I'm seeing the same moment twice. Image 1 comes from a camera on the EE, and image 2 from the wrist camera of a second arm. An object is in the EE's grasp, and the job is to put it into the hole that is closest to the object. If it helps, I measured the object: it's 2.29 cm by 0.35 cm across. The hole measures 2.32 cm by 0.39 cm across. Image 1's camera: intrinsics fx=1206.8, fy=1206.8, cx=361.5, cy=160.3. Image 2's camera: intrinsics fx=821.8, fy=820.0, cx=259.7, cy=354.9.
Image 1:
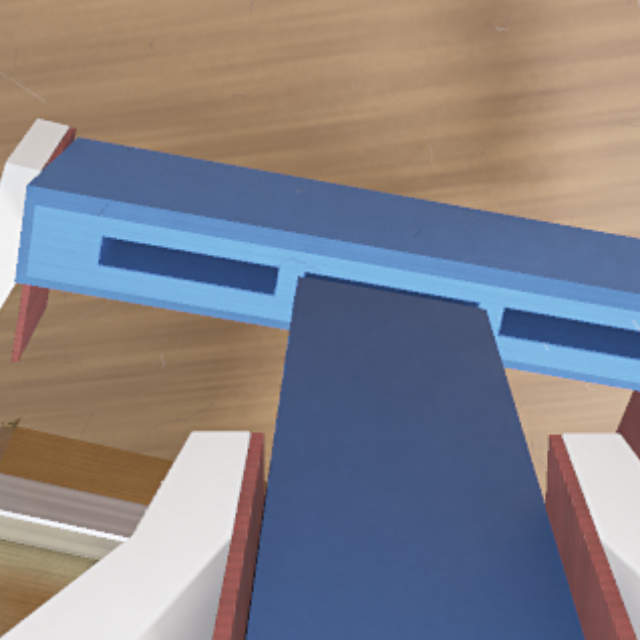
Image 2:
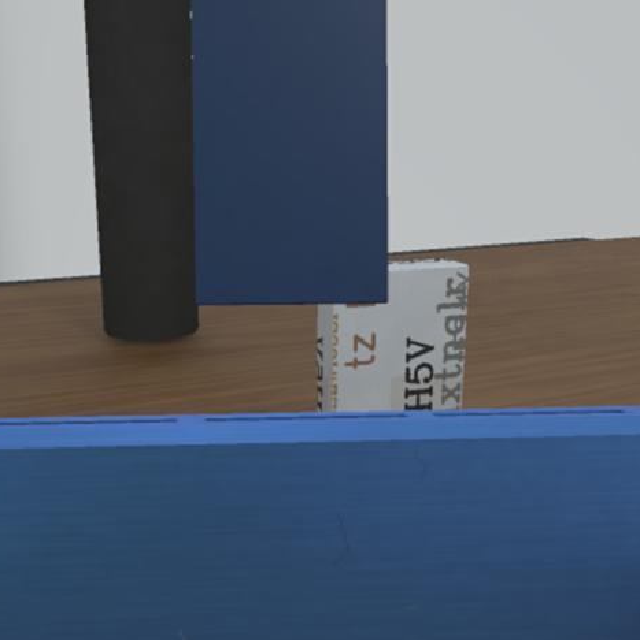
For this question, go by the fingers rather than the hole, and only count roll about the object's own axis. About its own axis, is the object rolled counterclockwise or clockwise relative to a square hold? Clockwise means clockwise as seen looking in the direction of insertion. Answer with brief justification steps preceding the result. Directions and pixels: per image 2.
Across its leading end, its midline runs from (196, 305) to (385, 303)
Square in the fingers, that would run from (197, 305) to (380, 303)
So it's rolled about 10° clockwise
Answer: clockwise

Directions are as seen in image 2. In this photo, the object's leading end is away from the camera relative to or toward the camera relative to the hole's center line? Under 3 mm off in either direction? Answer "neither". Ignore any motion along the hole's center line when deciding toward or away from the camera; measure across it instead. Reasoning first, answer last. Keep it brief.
Image 2: leading end at (291, 304), hole at (306, 416)
Image 1: leading end at (389, 305), hole at (389, 301)
Let g be the gap along the axis, d the offset away from image 2's camera, and s the offset to the right in image 2
s ≈ -1.6 mm
In image 2 it looks 13.5 mm out along the axis: 0.99 g + 0.12 d = 13.5
In image 1 it looks 0.5 mm out along the axis: 0.34 g - 0.87 d + 0.35 s = 0.5
Solving: g = 13.2 mm, d = 3.9 mm
Answer: away

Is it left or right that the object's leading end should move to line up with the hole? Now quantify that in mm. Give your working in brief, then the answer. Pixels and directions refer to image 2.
Leading end at (291, 304), hole at (306, 416)
Gap along the axis ≈ 13.2 mm
Pushed straight in, it lands at (292, 413)
Its miss has a component of 13.5 px left
Scale that way ≈ 8.45 px/mm
Offset = 13.5 / 8.45 = 1.6 mm
Answer: right, 1.6 mm
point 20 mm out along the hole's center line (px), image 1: (394, 361)
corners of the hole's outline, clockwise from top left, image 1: (305, 272), (479, 303), (473, 330), (300, 300)
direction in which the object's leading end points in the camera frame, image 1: [-0.01, -0.23, 0.97]
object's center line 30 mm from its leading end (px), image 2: (288, 51)
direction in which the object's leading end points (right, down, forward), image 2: [0.01, 1.00, 0.04]
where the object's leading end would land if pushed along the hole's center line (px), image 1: (386, 271)
